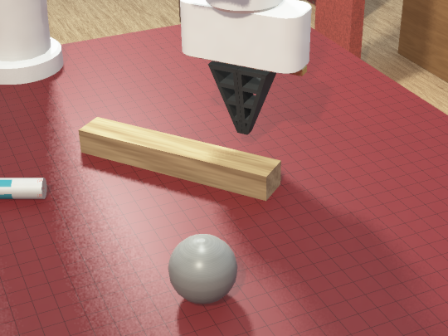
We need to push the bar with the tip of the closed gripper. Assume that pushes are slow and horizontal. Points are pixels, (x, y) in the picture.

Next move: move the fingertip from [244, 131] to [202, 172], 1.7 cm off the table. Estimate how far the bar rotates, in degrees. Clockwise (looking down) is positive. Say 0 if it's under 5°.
26
